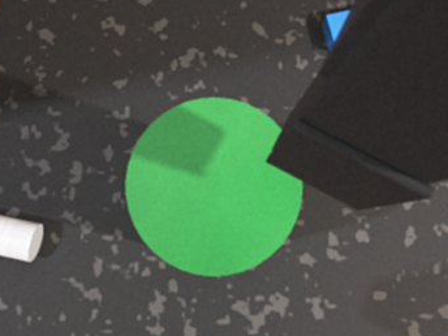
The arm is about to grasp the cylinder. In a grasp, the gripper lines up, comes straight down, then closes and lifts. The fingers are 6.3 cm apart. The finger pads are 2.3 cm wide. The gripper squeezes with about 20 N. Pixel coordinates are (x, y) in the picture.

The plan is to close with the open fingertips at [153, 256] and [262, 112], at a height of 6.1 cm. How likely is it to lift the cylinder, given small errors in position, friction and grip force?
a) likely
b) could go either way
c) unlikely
a
